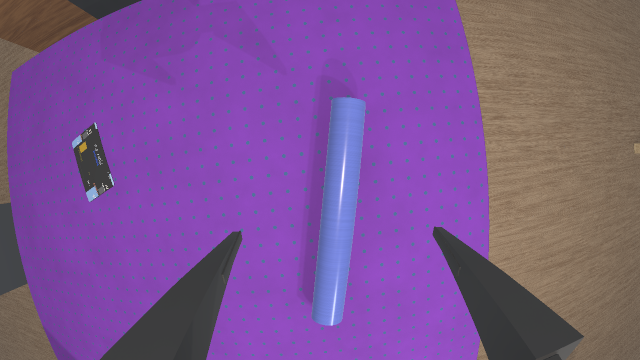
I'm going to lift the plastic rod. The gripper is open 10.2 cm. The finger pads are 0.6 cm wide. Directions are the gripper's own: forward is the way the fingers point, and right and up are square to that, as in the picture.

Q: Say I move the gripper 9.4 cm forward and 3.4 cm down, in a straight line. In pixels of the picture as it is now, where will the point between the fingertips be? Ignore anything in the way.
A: (331, 206)

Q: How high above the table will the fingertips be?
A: 3.0 cm

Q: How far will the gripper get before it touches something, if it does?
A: All the way

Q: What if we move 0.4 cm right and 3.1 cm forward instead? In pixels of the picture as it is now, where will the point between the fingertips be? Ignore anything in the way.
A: (342, 206)

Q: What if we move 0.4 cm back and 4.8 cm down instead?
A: (337, 304)

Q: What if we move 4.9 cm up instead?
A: (341, 140)

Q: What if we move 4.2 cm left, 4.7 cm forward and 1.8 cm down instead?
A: (274, 218)
